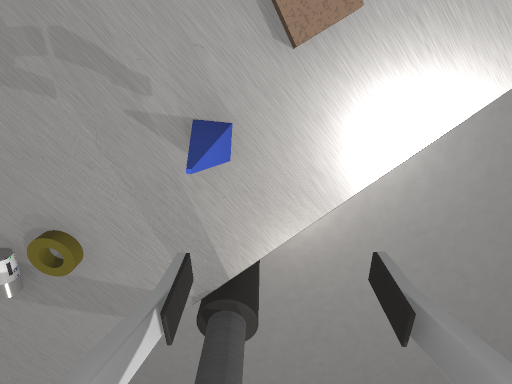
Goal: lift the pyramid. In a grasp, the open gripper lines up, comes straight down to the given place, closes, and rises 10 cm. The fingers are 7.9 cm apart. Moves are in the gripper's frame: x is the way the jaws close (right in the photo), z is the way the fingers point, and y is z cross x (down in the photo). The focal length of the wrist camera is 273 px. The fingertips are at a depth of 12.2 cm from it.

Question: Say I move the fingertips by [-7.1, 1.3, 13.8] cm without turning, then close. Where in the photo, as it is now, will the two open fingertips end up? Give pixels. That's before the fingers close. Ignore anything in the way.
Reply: [154, 182] and [238, 181]

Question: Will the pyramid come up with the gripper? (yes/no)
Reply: no

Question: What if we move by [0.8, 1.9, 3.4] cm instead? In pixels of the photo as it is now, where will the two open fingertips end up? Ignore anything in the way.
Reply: [223, 255] and [358, 254]

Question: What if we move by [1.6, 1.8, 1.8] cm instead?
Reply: [234, 272] and [384, 271]
